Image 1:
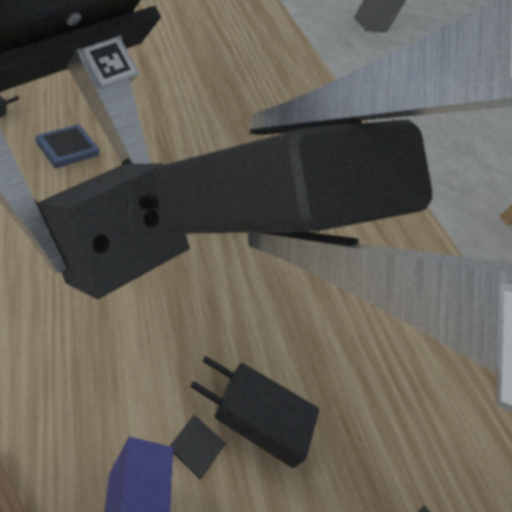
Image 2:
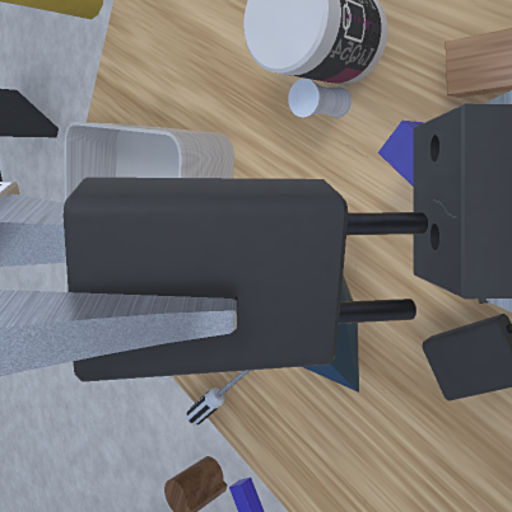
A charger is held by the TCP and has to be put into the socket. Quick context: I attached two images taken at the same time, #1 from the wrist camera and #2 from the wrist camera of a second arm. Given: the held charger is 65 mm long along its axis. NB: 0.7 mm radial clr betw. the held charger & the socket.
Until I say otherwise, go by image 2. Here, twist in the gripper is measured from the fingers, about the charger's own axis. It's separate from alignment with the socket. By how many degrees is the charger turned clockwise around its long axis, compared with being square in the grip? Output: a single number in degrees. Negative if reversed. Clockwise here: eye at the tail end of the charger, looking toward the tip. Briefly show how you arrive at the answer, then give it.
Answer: Across its tip, its midline runs from (412, 318) to (425, 213)
Square in the fingers, that would run from (409, 314) to (428, 215)
So it's rolled about 7° counterclockwise
Final answer: -7

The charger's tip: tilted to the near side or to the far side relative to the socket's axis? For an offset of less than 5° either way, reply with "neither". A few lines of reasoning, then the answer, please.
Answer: If it were straight, the charger would be seen about 72° from end-on
It's seen about 65° from end-on
Its tail end leans 72 - 65 = 7° to the near side, so its tip points to the far side
Final answer: far side

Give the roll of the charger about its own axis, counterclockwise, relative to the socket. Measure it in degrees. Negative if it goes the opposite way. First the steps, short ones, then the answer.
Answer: Across its tip, its midline runs from (412, 318) to (425, 213)
Matched to the socket, that would run from (418, 323) to (418, 210)
So it's rolled about 16° clockwise
Final answer: -16

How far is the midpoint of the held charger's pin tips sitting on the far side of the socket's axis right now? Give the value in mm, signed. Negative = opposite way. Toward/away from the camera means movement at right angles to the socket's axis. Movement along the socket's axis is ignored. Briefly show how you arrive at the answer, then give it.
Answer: Image 2: tip at (418, 267), socket at (434, 192)
Image 1: tip at (171, 198), socket at (126, 231)
Let g be the gap along the axis, d the offset away from image 2's camera, and s the offset downward in image 2
s ≈ 15.6 mm
In image 2 it looks 3.1 mm out along the axis: 0.94 g + 0.33 d - 0.02 s = 3.1
In image 1 it looks -12.4 mm across the axis (down is positive): 0.8 d - 0.61 s = -12.4
Solving: g = 4.9 mm, d = -3.6 mm
Final answer: -3.6
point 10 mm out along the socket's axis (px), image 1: (144, 234)
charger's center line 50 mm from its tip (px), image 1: (302, 180)
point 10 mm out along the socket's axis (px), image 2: (388, 192)
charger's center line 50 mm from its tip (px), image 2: (167, 274)
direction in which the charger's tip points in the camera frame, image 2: [0.98, 0.00, 0.20]
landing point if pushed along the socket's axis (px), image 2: (442, 266)
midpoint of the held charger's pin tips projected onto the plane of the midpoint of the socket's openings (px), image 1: (161, 198)

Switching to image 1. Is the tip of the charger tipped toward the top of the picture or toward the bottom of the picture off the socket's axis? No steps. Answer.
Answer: down

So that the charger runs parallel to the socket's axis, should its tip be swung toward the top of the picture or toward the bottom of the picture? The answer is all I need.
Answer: up
